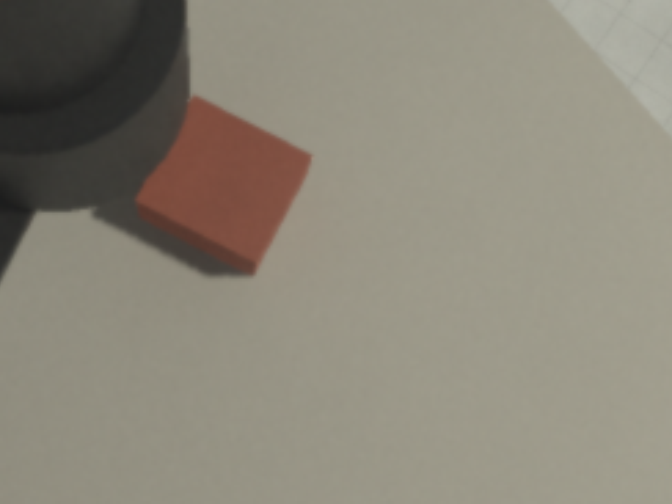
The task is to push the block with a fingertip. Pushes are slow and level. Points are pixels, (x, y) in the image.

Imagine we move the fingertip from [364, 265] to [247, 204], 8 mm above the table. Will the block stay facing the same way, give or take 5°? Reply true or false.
true
